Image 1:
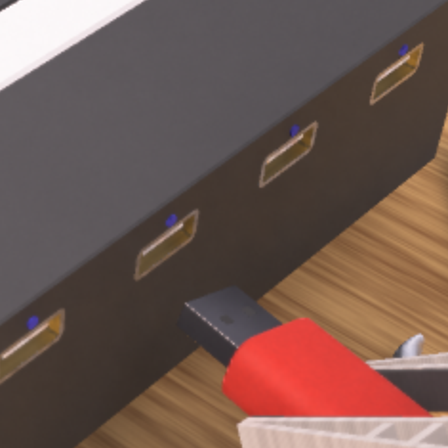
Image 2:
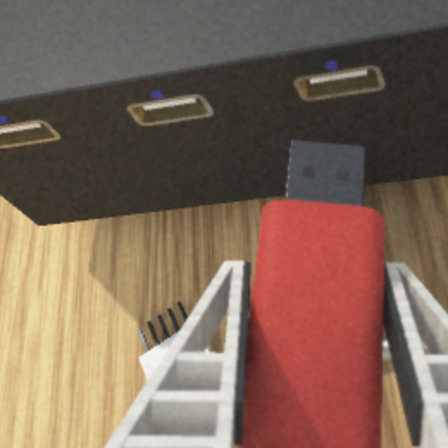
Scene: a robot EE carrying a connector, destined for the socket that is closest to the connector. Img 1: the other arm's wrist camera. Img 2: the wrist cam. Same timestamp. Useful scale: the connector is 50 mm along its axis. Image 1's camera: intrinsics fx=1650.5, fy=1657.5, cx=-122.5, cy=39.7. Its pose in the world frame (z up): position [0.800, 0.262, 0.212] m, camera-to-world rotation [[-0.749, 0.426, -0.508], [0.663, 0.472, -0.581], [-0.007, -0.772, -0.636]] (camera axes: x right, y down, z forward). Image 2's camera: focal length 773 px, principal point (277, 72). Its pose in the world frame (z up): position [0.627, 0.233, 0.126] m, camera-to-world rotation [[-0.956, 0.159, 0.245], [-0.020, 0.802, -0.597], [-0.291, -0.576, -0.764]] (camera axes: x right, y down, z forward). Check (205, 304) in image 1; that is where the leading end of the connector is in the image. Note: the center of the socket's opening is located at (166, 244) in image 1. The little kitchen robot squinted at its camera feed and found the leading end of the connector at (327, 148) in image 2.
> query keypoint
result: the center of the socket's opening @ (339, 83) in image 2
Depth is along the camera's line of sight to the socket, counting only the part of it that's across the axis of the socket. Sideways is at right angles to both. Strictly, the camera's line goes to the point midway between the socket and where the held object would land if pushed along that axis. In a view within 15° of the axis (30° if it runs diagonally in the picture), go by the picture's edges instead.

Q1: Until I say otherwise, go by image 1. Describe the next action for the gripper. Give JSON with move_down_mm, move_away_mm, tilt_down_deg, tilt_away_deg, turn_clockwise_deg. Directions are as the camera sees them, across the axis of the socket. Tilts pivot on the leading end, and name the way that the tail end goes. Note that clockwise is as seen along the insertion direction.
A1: {"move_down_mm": -4.0, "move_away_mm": -0.3, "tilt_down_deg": -3, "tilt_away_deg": 3, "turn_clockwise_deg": -18}
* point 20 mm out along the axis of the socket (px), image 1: (269, 318)
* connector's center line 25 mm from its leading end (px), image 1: (332, 409)
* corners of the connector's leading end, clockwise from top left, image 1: (184, 302), (234, 283), (225, 306), (175, 325)
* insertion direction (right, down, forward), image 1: [-0.66, -0.47, 0.58]
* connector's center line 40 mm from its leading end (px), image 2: (309, 412)
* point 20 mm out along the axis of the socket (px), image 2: (343, 191)
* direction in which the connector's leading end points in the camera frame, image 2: [0.10, -0.81, 0.58]
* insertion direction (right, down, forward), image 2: [0.02, -0.80, 0.60]
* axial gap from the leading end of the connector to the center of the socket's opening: 10.6 mm
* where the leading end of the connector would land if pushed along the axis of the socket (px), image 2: (326, 95)
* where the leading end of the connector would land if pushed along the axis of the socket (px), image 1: (152, 265)

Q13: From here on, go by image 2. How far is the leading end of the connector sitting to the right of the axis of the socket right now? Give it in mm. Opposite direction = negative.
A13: -2.3
